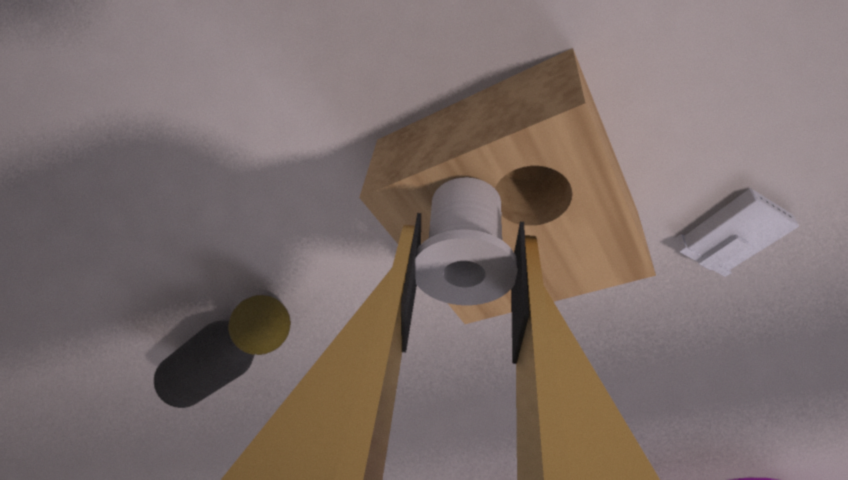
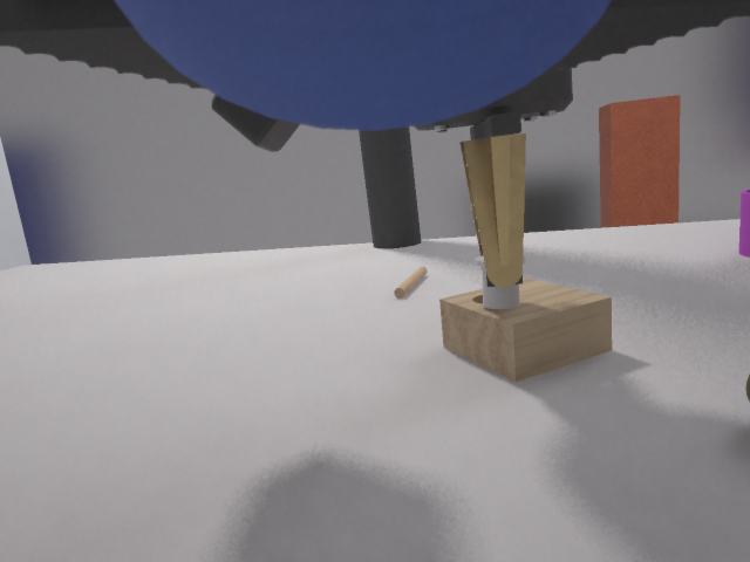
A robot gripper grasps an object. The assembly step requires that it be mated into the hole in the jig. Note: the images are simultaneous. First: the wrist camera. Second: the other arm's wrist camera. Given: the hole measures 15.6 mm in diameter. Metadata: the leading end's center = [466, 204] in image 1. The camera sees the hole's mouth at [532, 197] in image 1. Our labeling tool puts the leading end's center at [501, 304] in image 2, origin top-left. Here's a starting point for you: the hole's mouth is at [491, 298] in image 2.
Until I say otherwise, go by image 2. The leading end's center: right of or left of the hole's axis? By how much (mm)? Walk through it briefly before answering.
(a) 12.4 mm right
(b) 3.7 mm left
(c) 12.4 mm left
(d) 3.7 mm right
Leading end at [501, 304], hole at [491, 298]
Gap along the axis ≈ 0.8 mm
Pushed straight in, it lands at [501, 306]
Its miss has a component of 9.4 px right
Scale that way ≈ 2.54 px/mm
Offset = 9.4 / 2.54 = 3.7 mm
Final answer: d
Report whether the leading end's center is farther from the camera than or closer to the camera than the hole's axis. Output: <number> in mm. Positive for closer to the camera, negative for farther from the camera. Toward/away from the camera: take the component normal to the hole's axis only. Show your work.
Image 2: leading end at [501, 304], hole at [491, 298]
Image 1: leading end at [466, 204], hole at [532, 197]
Let g be the gap along the axis, d the offset away from image 2's camera, and s the offset to the right in image 2
s ≈ 3.7 mm
In image 2 it looks -2.6 mm out along the axis: 0.96 g + 0.27 d = -2.6
In image 1 it looks -13.2 mm across the axis (right is positive): 0.95 d - 0.3 s = -13.2
Solving: g = 0.9 mm, d = -12.7 mm
Final answer: 12.7
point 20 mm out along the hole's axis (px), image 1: [536, 271]
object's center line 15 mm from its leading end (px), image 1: [464, 259]
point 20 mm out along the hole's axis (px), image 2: [488, 251]
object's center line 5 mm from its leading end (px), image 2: [500, 292]
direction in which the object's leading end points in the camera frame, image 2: [0.06, 0.98, 0.18]
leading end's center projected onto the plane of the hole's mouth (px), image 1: [466, 201]
